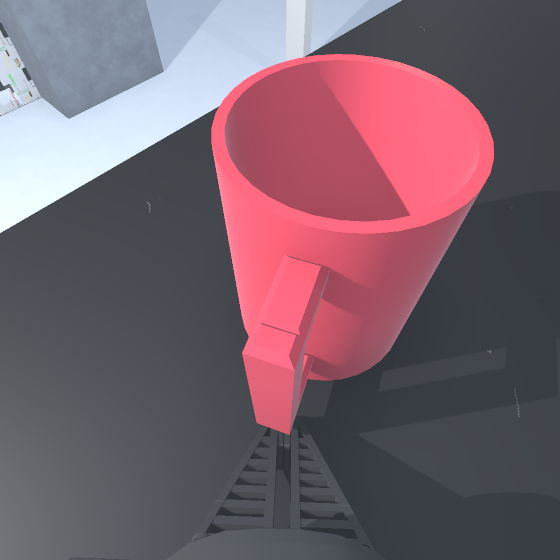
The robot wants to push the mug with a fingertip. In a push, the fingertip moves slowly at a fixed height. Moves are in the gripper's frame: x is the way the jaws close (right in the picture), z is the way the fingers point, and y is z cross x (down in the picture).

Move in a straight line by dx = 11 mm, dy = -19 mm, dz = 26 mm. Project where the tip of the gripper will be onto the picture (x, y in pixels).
[311, 349]

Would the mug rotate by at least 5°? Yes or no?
No

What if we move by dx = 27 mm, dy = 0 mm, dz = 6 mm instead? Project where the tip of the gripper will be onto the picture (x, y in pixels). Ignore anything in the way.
[353, 419]
